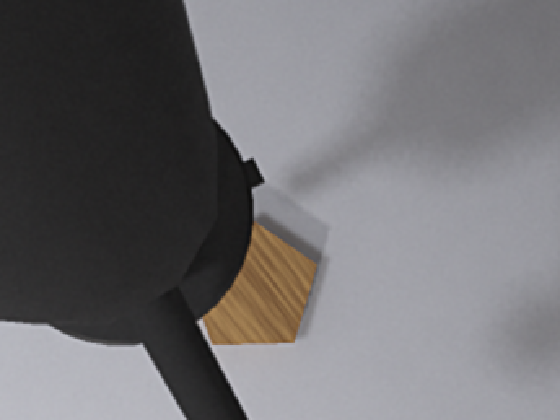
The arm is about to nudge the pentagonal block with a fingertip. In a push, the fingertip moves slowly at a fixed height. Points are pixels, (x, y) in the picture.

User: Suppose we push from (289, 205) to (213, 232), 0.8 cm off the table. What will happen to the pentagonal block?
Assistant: It slides, and turns counterclockwise by about 30° (seen from above).

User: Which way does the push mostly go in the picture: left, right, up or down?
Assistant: left
